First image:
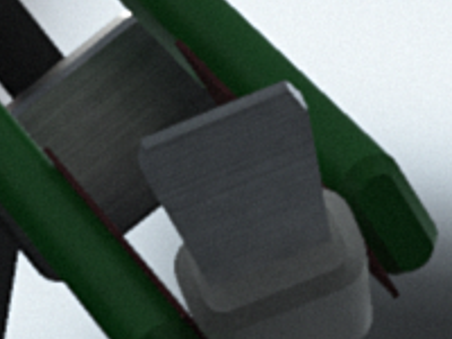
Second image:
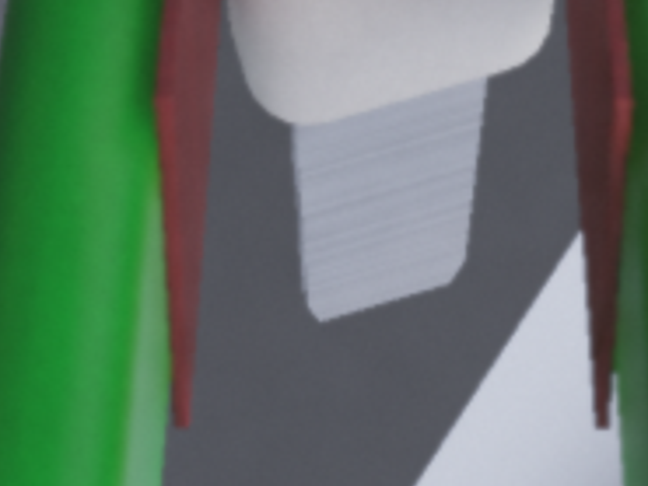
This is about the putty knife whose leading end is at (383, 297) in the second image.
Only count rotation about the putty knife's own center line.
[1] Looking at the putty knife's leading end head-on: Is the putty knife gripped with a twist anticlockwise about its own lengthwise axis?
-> no
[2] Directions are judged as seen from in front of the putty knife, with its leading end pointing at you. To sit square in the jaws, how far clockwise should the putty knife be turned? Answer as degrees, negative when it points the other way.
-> -17
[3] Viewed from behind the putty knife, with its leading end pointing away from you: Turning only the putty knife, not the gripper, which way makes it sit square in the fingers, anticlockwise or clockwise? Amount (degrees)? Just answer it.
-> clockwise, 17°
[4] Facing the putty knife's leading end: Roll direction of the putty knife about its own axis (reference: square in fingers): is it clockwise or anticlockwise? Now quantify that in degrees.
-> clockwise, 17°
